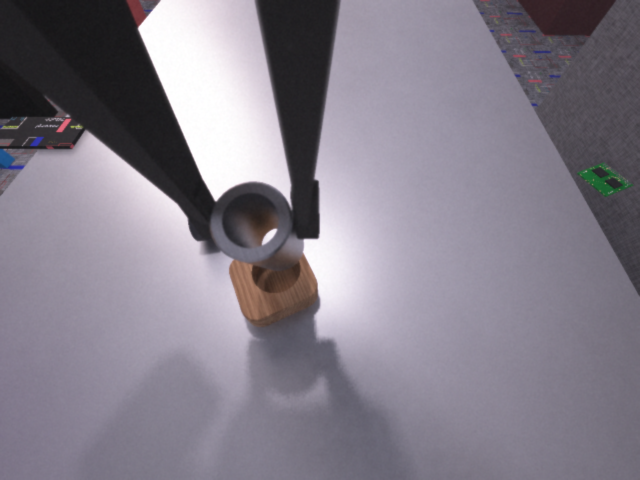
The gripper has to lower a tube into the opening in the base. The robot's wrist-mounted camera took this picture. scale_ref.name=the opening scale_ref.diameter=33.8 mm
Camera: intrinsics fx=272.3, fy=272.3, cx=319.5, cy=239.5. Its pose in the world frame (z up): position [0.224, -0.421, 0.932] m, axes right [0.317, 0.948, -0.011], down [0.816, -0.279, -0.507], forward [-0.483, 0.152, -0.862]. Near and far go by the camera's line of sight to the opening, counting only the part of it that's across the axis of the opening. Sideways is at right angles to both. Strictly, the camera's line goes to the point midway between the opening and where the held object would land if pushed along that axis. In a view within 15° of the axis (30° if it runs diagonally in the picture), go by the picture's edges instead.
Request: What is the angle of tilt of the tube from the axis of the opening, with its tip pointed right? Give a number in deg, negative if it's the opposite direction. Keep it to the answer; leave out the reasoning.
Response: 7
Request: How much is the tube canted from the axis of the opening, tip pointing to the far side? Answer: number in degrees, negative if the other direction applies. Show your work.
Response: If it were straight, the tube would be seen about 31° from end-on
It's seen about 12° from end-on
Its tail end leans 31 - 12 = 19° to the near side, so its tip points to the far side
Answer: 19
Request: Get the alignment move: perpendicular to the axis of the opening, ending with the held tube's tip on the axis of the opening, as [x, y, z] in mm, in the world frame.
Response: [8.4, -6.6, 0.0]
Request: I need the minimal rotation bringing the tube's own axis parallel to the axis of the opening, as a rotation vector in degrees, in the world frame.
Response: [-7, -20, 0]
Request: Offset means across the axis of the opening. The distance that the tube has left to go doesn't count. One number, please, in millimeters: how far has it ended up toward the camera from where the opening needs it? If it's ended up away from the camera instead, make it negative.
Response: -8.2 mm
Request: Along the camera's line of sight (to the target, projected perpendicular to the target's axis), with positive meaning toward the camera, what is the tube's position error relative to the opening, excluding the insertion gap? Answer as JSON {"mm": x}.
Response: {"mm": -8.2}
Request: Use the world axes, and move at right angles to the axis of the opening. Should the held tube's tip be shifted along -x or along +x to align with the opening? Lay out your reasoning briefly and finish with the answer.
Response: Move right ≈ -6.8 mm, along [-0.03, 1.00, 0.00]
Move to the far side ≈ -8.2 mm, along [-1.00, -0.03, 0.00]
x: -6.8 × -0.03 + -8.2 × -1.0 = 8.4 mm
Answer: +x
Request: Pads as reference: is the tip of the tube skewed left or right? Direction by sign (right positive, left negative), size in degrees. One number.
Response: 0
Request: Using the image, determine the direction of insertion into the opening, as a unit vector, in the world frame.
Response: [0.00, 0.00, -1.00]
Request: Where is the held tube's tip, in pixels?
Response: [279, 245]
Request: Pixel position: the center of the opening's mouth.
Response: [276, 269]
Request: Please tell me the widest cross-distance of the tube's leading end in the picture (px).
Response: 51 px
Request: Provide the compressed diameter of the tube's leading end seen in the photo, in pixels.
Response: 49 px
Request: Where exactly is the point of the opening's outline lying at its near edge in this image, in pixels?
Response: [283, 291]
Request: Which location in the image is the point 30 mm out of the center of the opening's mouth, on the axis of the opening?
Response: [268, 249]
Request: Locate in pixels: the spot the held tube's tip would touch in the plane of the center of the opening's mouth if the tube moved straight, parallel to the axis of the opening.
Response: [282, 256]
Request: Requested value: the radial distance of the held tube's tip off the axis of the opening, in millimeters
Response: 10.7 mm
